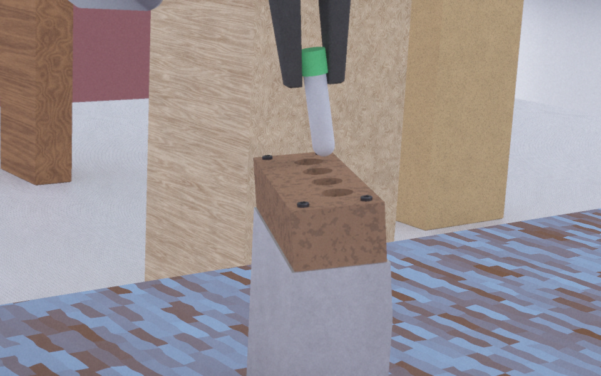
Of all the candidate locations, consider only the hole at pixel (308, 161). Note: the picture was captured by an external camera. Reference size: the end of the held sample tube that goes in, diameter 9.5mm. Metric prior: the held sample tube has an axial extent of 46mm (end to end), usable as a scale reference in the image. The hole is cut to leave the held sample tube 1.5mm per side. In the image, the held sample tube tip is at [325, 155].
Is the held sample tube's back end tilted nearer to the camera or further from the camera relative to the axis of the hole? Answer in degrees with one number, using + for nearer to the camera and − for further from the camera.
2
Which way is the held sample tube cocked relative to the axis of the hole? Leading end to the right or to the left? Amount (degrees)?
right, 4 degrees
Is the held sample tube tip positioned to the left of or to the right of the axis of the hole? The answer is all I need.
right
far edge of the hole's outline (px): [308, 158]
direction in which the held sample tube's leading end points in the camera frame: [0.13, 0.95, 0.28]
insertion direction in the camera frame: [0.06, 0.97, 0.24]
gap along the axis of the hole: 2.2 mm
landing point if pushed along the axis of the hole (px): [325, 160]
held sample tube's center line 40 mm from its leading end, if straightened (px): [320, 61]
